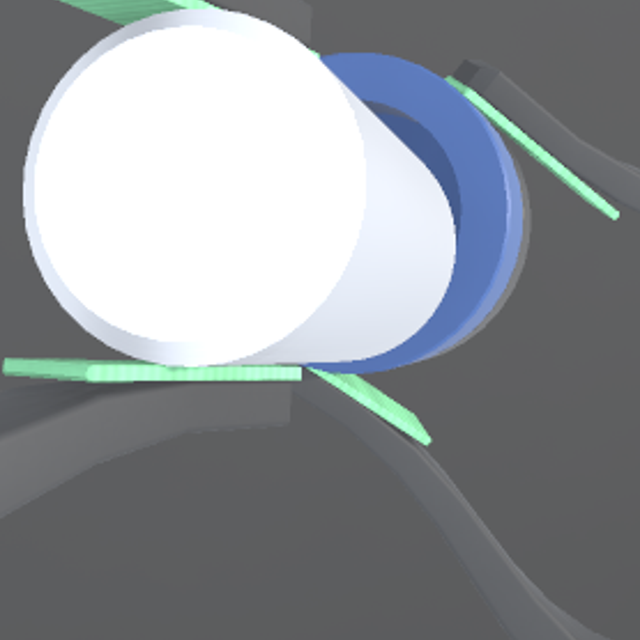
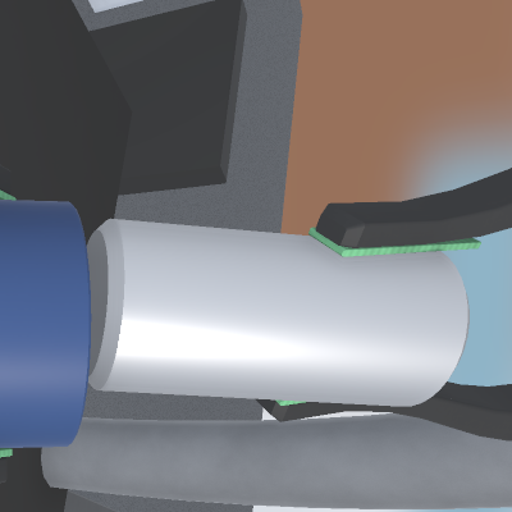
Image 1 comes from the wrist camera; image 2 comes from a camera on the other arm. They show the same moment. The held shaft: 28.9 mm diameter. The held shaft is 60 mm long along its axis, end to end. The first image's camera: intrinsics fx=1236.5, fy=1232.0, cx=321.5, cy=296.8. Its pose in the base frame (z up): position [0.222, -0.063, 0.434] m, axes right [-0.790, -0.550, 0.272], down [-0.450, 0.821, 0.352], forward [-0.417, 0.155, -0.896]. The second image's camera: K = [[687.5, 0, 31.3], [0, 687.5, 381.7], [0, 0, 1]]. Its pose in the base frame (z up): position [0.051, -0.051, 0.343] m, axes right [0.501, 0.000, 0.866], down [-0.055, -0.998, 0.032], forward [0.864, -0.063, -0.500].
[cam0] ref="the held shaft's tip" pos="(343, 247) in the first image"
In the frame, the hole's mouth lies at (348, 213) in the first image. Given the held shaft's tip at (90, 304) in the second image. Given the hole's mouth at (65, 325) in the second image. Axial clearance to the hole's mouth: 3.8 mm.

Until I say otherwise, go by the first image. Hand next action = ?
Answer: Tilt the held shaft's rear end 2° left and 3° toward the bottom of the picture, pivoting on its leading end. Shift the held shaft 4.6 mm toward the top of the picture. Then guide it straight in.
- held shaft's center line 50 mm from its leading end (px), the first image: (221, 199)
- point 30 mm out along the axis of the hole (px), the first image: (277, 194)
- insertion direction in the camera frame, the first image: [0.27, 0.00, 0.96]
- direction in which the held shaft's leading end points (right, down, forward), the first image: [0.23, 0.04, 0.97]
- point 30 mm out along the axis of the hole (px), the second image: (229, 326)
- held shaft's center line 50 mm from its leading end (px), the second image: (363, 323)
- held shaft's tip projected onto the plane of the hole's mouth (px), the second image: (68, 304)
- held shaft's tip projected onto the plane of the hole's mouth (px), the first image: (350, 248)
